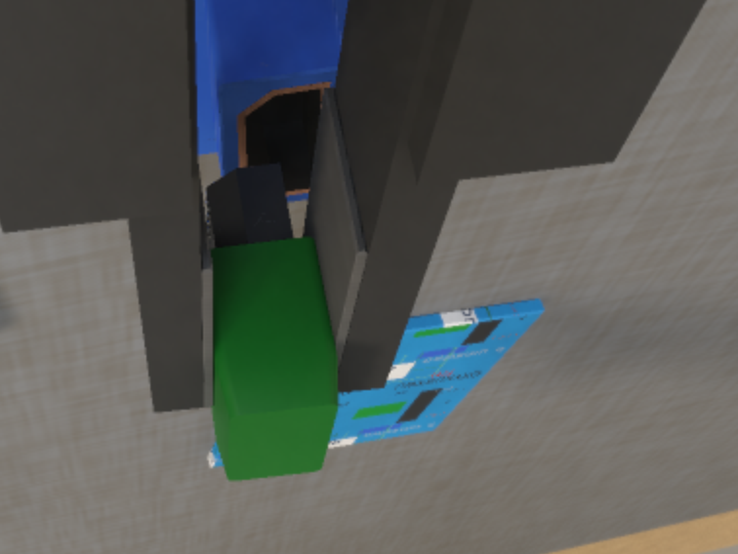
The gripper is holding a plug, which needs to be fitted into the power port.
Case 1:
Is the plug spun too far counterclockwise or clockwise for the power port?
Clockwise

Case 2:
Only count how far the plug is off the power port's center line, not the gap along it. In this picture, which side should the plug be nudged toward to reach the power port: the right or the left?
It should be nudged toward the right.

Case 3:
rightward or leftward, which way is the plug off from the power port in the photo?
leftward

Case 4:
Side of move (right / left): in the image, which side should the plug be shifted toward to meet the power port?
Right

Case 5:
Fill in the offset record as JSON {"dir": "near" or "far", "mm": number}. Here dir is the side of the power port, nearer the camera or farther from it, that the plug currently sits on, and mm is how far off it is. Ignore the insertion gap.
{"dir": "far", "mm": 2.3}
